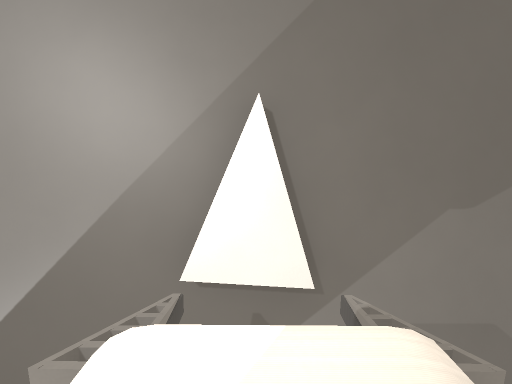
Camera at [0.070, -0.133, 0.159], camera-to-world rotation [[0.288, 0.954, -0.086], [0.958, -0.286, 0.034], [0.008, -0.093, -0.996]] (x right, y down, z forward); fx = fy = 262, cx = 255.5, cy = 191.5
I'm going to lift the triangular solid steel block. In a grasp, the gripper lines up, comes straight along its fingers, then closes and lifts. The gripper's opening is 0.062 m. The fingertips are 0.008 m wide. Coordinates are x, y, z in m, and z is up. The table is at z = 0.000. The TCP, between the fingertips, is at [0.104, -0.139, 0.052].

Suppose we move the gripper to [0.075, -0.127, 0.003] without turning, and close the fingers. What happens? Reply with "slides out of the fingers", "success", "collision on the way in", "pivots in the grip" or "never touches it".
collision on the way in
